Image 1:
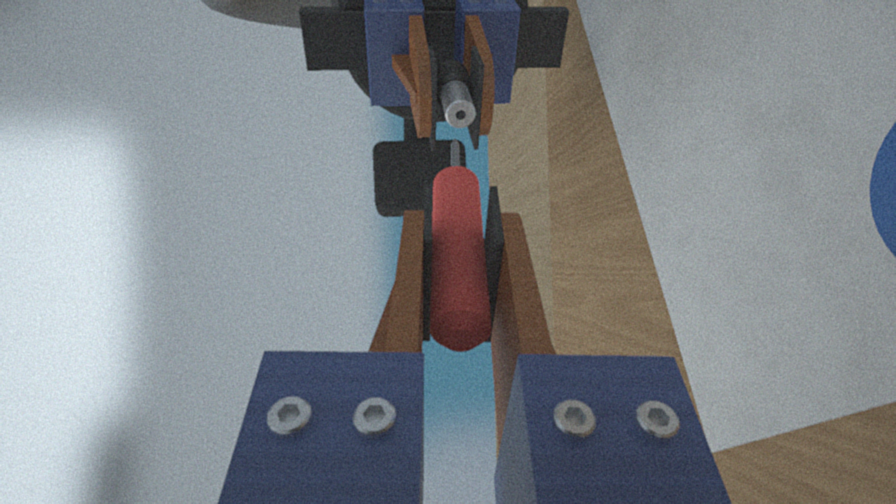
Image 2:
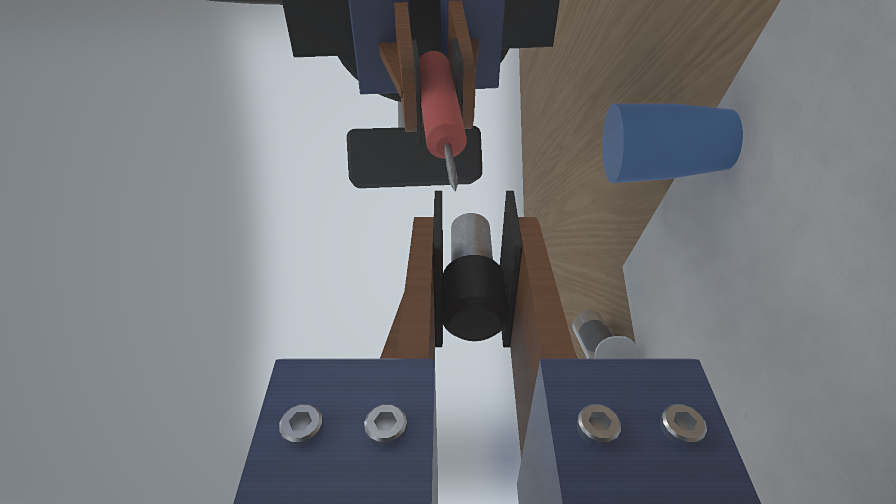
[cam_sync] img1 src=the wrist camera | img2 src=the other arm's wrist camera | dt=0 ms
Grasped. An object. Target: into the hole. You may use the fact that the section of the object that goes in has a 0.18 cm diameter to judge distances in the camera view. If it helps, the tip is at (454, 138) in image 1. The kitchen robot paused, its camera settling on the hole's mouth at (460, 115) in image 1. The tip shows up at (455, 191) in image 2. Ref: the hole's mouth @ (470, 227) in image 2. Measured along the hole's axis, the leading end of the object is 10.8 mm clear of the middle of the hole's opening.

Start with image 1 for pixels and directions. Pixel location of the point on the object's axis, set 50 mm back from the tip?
(459, 304)

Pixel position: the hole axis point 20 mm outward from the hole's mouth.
(472, 156)

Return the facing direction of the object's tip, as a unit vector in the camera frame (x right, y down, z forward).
[-0.01, -0.67, 0.74]

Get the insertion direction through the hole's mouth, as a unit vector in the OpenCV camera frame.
[-0.11, -0.63, 0.77]

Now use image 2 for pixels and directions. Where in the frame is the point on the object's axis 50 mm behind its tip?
(434, 76)

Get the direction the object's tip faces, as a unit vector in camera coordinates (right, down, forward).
[0.10, 0.70, -0.71]

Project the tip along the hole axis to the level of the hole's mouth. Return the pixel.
(455, 224)

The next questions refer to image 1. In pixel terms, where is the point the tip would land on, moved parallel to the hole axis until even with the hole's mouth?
(449, 117)

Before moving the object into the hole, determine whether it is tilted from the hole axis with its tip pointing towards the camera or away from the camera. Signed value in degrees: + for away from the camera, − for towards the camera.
-1

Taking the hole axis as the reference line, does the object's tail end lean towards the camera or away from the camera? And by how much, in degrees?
away, 1°

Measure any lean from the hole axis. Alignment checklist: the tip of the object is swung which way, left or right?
right

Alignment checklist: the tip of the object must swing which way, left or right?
left

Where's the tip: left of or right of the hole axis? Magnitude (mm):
left, 2.8 mm

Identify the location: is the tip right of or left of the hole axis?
left
